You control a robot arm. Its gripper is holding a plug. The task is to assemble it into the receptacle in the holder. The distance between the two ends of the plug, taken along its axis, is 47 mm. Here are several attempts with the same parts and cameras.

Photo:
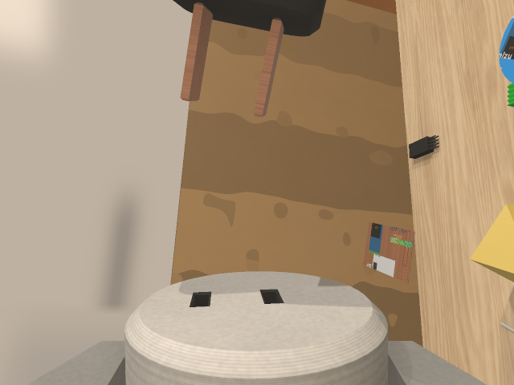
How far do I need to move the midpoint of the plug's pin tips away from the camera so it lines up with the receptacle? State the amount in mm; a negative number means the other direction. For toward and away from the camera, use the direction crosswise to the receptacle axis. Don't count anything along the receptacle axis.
1

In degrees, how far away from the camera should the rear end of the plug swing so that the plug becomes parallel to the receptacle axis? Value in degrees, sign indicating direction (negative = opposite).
14

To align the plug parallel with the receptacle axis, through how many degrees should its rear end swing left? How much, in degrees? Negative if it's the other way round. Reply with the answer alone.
11

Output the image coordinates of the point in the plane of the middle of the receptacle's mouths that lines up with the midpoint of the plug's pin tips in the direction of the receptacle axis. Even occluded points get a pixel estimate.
(227,299)

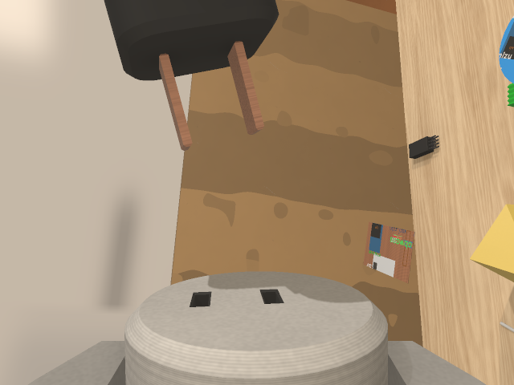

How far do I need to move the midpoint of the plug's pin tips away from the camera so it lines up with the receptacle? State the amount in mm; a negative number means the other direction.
1

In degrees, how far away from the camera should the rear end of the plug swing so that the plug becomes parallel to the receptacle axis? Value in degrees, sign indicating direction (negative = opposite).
0

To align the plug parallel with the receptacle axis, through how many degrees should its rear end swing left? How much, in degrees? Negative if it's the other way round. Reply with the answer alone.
-14

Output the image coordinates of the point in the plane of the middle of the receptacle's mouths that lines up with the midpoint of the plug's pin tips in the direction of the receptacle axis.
(225,299)

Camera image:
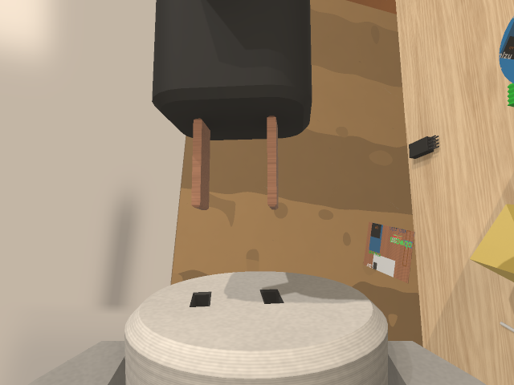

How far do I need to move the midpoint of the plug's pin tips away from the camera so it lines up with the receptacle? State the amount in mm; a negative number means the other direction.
3

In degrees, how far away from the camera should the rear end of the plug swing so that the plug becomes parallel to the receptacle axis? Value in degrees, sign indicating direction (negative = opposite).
-10

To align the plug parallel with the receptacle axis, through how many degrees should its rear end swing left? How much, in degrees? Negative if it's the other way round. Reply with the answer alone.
1

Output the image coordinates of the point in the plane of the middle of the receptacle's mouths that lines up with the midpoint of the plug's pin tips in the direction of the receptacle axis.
(237,302)

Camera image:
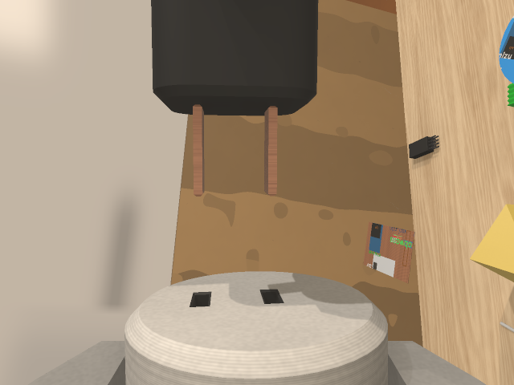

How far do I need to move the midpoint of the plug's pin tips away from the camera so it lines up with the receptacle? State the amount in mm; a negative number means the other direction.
0

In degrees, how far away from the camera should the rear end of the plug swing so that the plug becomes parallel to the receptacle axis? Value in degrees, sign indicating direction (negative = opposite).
2

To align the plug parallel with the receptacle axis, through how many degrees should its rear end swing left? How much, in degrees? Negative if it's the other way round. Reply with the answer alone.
1

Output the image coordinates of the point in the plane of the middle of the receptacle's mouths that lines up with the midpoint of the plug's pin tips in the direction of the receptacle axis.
(236,297)

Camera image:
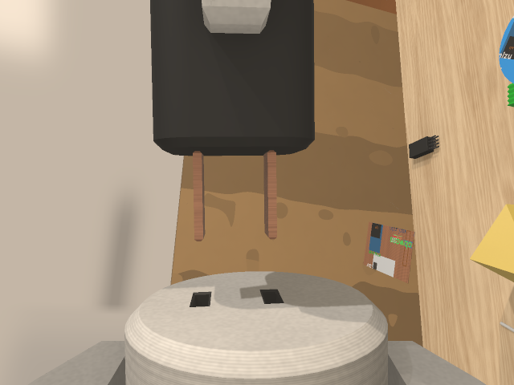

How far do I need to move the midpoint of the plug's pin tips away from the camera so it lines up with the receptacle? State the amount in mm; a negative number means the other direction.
0

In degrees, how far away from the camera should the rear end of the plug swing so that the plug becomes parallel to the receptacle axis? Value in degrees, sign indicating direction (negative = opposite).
0

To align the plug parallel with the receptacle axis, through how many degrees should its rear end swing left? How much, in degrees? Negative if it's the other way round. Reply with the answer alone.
0

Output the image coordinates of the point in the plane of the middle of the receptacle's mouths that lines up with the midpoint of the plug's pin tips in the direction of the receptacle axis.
(236,297)

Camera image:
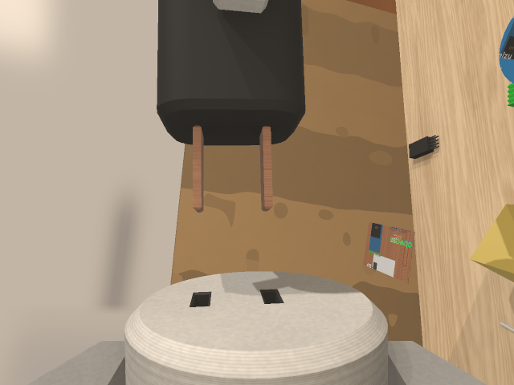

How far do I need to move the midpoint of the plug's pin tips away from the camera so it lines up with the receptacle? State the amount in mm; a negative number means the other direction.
-2

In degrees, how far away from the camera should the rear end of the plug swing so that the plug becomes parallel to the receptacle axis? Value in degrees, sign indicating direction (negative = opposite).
-10

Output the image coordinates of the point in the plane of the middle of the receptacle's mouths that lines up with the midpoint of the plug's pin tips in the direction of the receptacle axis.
(234,293)

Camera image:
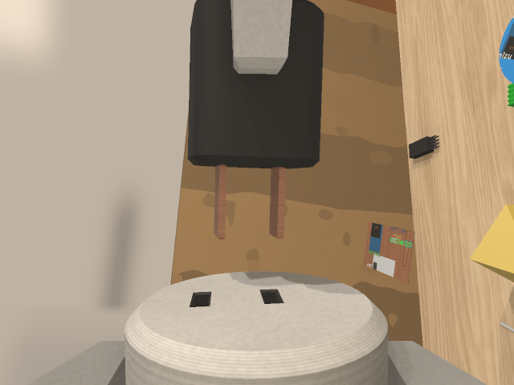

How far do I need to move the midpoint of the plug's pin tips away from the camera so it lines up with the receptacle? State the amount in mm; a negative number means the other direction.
-14

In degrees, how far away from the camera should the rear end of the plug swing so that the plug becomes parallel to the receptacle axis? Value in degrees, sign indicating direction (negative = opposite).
0

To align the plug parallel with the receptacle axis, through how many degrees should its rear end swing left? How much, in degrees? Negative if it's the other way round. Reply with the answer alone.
2

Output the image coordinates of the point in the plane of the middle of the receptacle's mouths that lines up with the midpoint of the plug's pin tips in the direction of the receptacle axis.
(248,277)

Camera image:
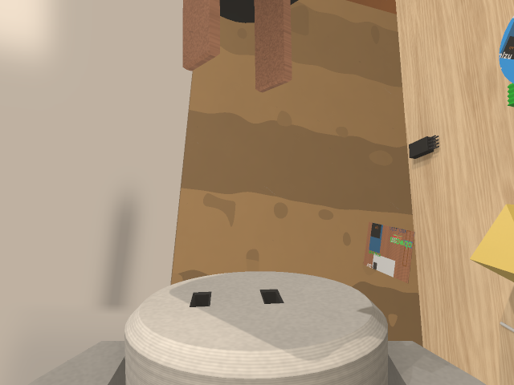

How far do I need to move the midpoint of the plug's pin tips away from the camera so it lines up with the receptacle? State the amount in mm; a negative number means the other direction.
15

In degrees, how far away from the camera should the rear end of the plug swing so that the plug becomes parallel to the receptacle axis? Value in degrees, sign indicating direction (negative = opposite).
-7

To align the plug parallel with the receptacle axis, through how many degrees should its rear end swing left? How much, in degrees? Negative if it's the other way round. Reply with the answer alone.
0

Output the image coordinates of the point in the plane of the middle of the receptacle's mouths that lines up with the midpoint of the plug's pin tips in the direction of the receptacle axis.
(243,331)
